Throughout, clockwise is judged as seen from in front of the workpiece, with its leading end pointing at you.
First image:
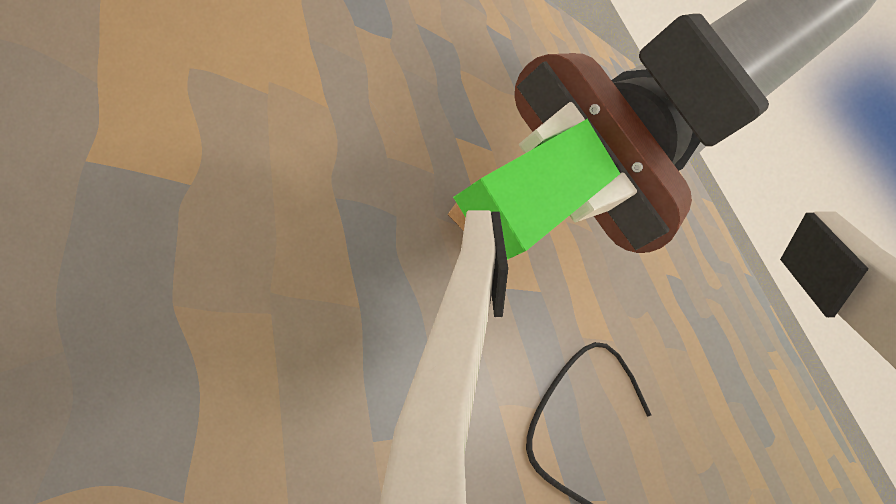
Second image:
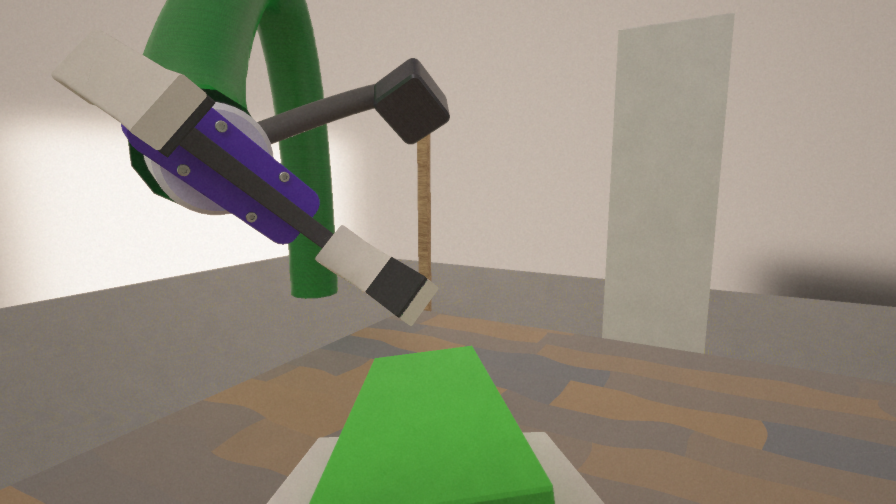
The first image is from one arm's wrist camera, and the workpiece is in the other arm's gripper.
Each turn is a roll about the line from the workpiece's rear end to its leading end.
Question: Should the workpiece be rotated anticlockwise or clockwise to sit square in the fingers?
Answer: anticlockwise
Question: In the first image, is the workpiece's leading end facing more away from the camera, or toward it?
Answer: toward
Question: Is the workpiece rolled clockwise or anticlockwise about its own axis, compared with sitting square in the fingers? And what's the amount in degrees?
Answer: 6.1 degrees clockwise
